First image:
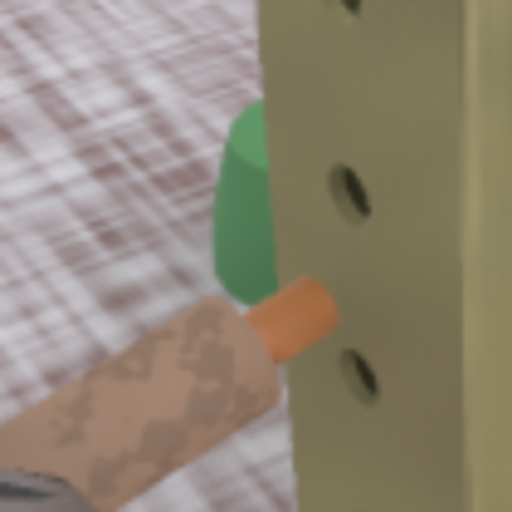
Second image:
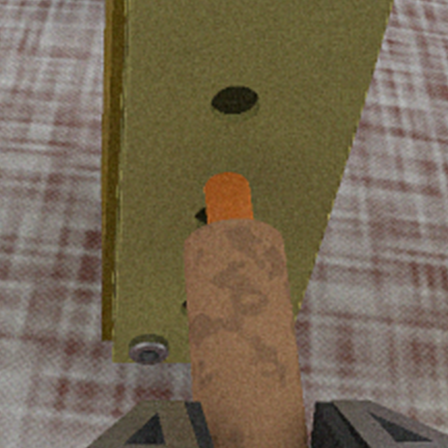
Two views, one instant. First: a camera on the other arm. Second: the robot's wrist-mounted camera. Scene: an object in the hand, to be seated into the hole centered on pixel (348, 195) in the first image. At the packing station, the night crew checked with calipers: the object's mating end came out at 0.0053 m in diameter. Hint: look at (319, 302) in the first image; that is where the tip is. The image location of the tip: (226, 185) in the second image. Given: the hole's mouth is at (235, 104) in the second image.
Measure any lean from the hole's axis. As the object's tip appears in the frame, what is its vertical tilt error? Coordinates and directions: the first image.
Tip tilted up

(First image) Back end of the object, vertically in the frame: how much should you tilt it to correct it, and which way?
5°, up

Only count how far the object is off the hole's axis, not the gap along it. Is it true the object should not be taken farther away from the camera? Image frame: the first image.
Yes

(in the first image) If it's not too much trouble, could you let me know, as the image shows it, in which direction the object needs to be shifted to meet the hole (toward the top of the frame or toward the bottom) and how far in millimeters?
Toward the top of the frame, 7.2 mm

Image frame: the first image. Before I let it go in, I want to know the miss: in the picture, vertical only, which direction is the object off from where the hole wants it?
Down

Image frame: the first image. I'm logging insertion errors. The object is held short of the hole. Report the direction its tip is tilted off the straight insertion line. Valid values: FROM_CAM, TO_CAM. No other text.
TO_CAM
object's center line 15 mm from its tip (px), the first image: (180, 389)
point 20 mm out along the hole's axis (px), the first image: (151, 287)
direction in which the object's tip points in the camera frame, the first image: [0.76, -0.54, 0.37]
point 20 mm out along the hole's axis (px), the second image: (257, 238)
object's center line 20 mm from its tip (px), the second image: (242, 336)
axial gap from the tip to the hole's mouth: 3.5 mm
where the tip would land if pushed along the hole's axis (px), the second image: (223, 164)
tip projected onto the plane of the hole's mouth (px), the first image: (352, 286)
